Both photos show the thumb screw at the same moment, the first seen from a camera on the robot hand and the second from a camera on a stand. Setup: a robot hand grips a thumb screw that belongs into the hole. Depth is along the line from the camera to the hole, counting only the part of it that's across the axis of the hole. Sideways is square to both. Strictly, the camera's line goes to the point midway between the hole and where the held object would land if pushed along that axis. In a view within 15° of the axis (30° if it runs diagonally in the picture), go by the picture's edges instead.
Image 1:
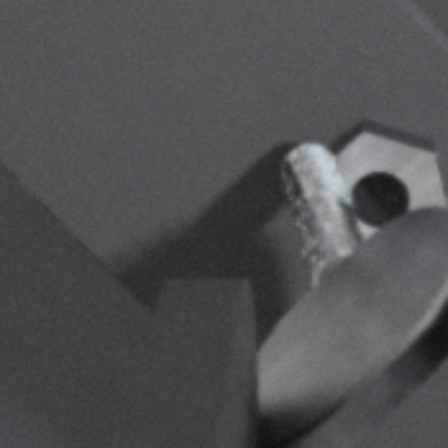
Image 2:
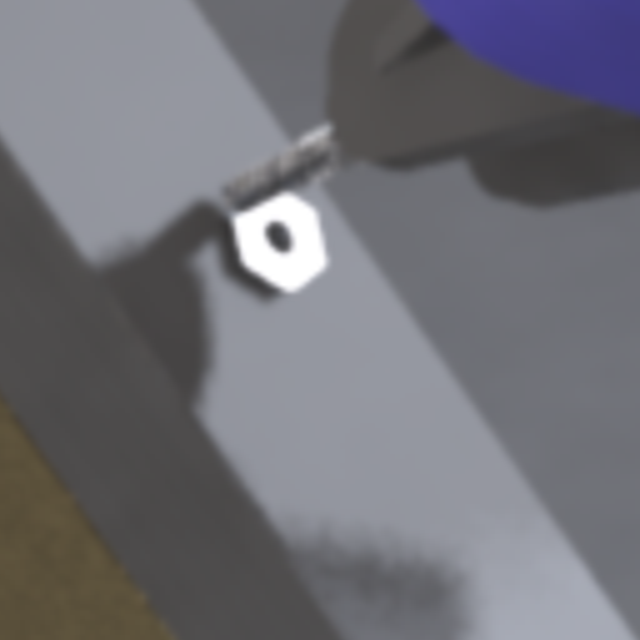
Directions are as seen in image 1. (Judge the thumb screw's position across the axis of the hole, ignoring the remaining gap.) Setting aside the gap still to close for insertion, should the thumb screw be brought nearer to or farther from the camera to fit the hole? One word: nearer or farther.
farther
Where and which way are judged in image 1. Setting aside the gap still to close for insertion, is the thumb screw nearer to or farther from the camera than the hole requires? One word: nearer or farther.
nearer
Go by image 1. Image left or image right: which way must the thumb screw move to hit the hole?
Image right
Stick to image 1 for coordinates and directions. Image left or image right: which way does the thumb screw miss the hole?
Image left
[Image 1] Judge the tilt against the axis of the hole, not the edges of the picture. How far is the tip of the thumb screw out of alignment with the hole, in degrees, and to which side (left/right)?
9 degrees, left
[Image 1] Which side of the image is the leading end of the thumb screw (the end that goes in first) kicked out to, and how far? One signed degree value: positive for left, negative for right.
9°
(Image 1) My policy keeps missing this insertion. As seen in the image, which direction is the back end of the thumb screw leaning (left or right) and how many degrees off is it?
Right, 9 degrees
